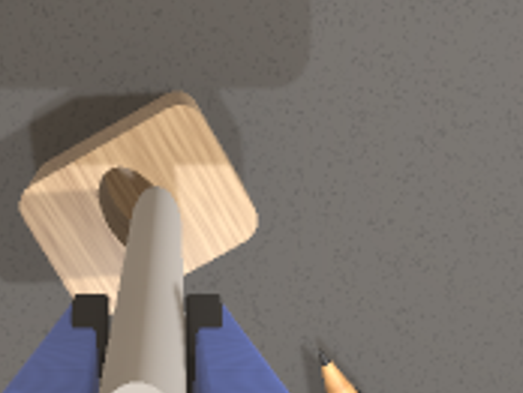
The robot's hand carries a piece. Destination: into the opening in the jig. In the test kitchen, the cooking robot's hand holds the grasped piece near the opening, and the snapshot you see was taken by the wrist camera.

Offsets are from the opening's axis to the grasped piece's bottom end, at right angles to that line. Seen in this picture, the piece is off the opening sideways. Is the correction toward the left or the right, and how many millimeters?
Toward the left, 5.1 mm
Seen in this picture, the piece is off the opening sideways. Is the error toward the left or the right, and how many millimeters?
Toward the right, 5.1 mm
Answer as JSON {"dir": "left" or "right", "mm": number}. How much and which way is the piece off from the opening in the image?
{"dir": "right", "mm": 5.1}
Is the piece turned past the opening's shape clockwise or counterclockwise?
clockwise
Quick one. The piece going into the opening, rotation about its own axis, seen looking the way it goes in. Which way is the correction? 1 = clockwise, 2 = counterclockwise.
2
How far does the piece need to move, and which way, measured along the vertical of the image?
4.2 mm toward the top
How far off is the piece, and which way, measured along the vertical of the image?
4.2 mm toward the bottom
